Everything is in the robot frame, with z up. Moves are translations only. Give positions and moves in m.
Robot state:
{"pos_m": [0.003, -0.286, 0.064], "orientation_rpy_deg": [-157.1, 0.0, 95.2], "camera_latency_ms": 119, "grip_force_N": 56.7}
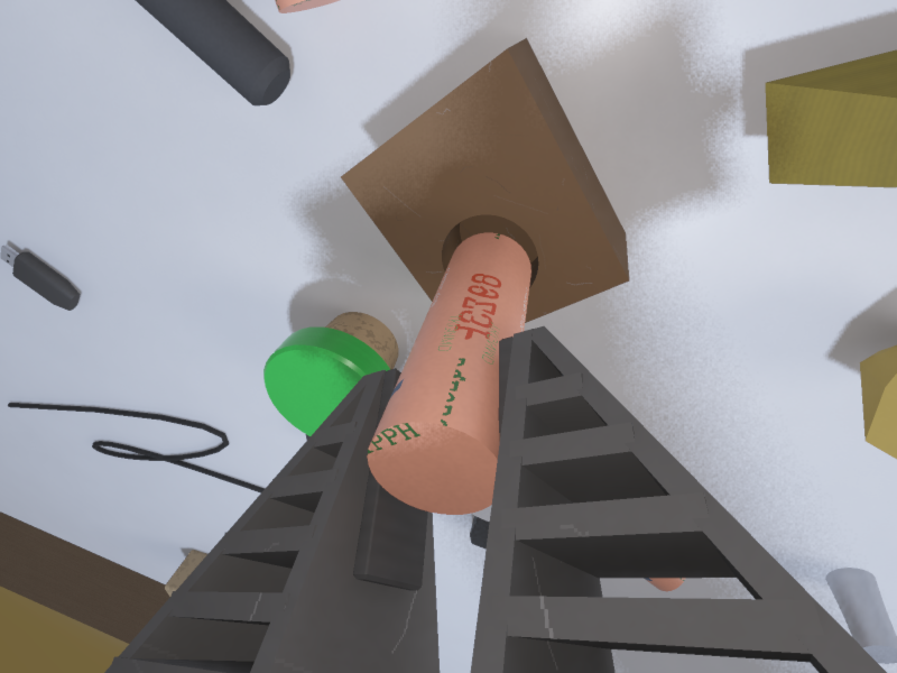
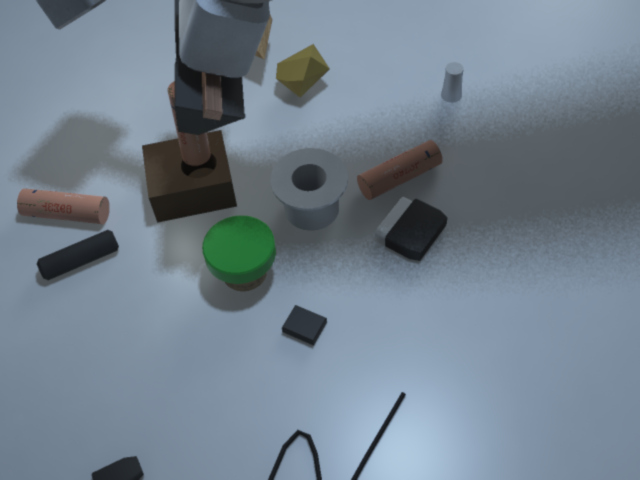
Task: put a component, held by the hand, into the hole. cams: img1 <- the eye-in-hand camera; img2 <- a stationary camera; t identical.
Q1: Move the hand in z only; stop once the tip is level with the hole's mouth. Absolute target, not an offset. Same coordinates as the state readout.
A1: [0.003, -0.286, 0.058]

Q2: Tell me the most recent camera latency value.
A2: 119 ms

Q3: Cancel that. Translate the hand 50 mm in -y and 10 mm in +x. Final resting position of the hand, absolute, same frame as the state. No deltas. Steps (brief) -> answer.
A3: Now at [0.003, -0.286, 0.064]
Move by [0.010, -0.050, 0.000]
x: 0.003 + 0.010 = 0.013
y: -0.286 - 0.050 = -0.336
z: 0.064 + 0.000 = 0.064
Answer: [0.013, -0.336, 0.064]
